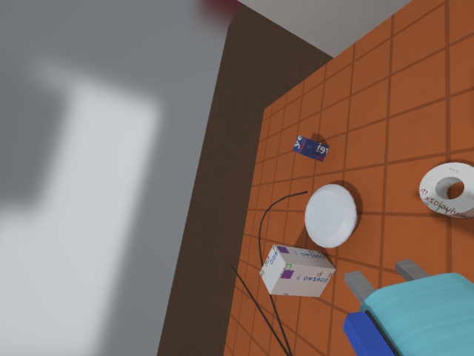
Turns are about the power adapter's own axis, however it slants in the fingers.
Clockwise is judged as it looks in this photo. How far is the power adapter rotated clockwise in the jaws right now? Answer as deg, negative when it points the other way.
-10
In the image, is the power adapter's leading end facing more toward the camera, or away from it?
away
